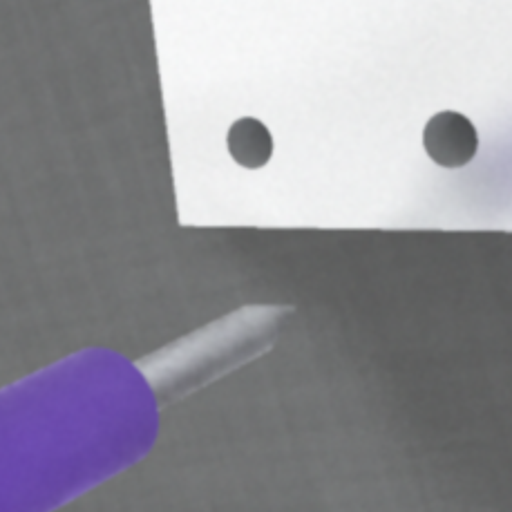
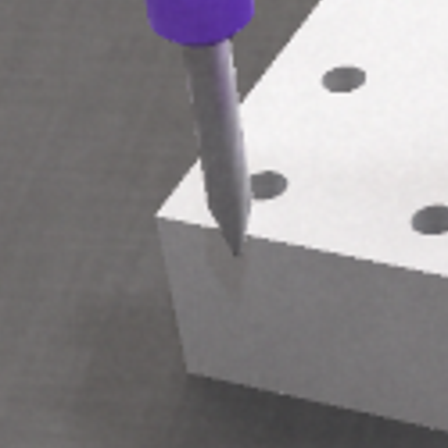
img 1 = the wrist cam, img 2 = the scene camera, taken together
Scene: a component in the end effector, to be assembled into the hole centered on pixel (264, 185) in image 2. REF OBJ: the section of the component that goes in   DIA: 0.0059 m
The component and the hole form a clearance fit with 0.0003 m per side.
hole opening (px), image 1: (249, 143)
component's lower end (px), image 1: (294, 308)
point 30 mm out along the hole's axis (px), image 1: (101, 211)
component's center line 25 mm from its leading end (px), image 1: (175, 370)
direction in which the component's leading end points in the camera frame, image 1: [0.67, -0.32, 0.67]
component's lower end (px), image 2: (238, 256)
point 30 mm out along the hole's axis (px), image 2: (233, 5)
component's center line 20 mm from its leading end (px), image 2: (219, 132)
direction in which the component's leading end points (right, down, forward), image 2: [0.08, 0.76, 0.65]
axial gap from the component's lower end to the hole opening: 4.1 mm
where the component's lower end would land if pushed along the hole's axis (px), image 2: (242, 280)
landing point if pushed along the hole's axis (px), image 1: (311, 298)
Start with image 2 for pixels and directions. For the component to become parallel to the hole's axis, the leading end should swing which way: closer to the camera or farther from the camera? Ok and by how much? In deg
2 deg farther
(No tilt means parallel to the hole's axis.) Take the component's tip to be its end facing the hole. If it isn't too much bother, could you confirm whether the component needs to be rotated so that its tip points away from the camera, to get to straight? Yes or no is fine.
Yes
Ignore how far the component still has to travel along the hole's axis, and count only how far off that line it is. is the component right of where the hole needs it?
no
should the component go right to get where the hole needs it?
yes
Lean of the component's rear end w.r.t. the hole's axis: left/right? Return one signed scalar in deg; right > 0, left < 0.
+1
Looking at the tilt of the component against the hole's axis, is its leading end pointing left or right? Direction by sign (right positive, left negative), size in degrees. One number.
-1
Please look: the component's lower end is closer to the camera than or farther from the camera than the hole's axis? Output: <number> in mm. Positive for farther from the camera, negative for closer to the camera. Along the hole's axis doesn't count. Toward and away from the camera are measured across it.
-19.3
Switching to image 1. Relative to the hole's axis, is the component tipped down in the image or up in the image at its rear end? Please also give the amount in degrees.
2 deg up
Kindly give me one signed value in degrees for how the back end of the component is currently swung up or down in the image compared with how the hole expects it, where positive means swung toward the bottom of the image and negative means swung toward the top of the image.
-2°
